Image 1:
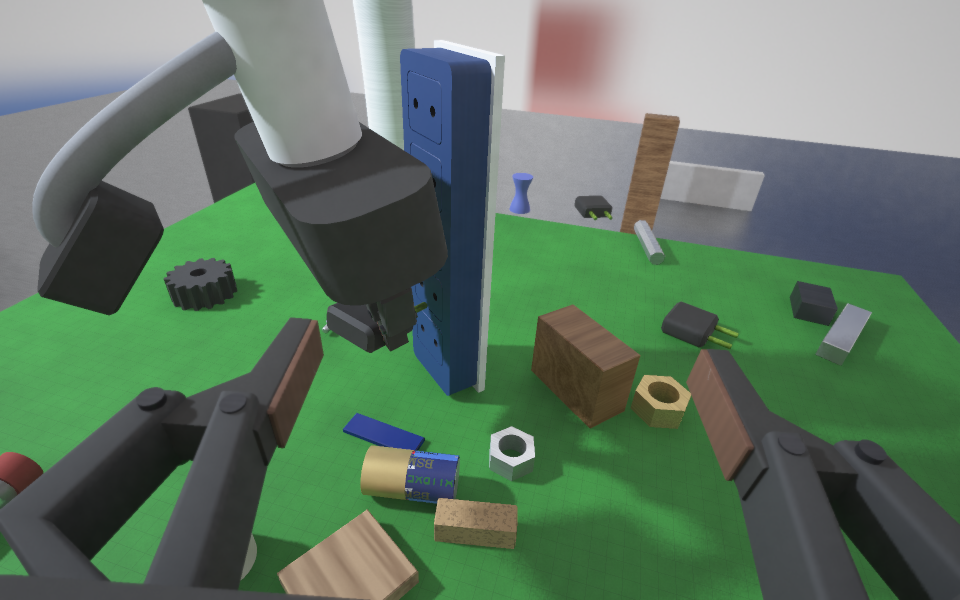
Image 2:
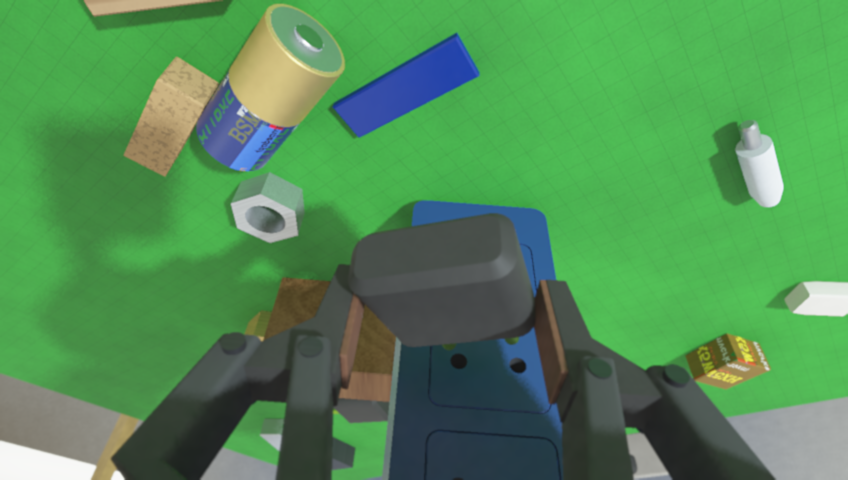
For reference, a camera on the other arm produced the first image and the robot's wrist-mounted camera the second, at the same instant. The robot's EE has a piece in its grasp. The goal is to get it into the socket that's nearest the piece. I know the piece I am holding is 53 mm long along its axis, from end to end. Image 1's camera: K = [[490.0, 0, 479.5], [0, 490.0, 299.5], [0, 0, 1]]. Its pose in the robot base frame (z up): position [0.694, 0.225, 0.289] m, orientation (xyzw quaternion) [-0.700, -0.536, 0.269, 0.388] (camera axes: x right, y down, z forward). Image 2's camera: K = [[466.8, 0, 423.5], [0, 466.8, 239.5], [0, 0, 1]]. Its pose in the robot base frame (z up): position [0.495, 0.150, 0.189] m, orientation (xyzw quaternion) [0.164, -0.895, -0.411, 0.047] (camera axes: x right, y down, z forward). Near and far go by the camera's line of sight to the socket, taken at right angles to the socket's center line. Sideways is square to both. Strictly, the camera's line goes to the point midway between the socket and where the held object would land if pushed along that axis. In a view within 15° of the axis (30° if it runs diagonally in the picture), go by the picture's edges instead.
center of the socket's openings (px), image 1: [428, 289]
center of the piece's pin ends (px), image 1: [413, 299]
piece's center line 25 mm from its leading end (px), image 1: [384, 312]
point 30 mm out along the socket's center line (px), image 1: [384, 302]
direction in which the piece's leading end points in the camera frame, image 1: [0.58, -0.32, 0.75]
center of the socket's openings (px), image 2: [488, 363]
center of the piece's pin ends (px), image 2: [480, 341]
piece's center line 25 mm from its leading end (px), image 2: [459, 305]
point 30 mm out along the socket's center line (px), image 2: [506, 312]
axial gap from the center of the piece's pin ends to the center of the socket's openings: 12.2 mm
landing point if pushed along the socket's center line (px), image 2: [474, 360]
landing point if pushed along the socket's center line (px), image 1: [431, 293]

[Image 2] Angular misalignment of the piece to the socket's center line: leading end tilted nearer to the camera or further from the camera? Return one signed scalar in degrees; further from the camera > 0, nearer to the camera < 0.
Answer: +14

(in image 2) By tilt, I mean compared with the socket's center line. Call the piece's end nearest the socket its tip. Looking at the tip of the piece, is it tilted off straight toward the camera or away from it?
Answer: Away

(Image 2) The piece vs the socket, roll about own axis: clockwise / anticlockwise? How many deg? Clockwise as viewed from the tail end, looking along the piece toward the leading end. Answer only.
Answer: 0 deg

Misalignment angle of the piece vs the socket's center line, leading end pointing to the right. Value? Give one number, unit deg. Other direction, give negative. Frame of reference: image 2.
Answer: +18

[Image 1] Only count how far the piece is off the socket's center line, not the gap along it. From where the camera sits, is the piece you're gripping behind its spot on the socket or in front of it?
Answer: In front

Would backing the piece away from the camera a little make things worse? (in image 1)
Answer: No
